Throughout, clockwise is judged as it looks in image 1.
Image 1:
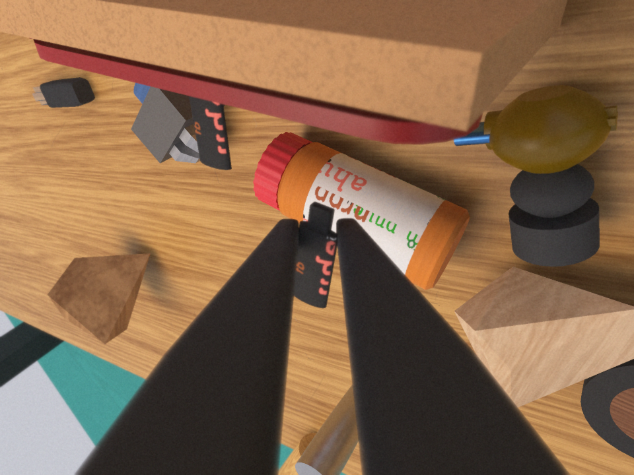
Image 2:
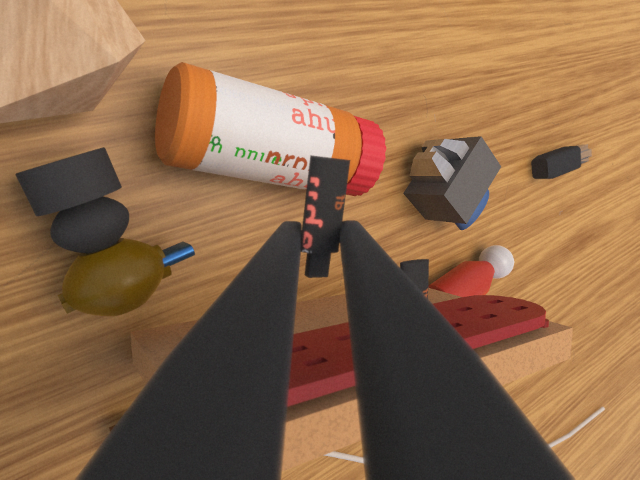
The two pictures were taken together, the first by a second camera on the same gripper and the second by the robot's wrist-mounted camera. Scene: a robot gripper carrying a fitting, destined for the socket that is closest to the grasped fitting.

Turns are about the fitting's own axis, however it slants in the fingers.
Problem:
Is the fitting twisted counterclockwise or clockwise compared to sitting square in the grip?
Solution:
Clockwise
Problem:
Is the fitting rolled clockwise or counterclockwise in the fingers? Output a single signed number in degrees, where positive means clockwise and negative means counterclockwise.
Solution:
30
